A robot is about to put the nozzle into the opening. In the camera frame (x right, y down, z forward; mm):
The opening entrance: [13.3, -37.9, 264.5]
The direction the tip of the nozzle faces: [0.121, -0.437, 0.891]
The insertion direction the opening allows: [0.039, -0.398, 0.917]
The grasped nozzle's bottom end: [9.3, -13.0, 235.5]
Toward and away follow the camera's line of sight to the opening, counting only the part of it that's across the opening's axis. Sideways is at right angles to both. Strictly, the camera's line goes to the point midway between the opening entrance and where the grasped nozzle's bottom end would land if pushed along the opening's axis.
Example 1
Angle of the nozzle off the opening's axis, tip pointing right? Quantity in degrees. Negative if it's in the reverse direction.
5
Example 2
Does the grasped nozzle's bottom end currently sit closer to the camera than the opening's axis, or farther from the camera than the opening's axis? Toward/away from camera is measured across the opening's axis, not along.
Farther
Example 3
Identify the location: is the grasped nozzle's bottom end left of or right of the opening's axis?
Left
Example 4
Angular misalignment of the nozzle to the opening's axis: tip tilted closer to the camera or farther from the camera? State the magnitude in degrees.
3° closer
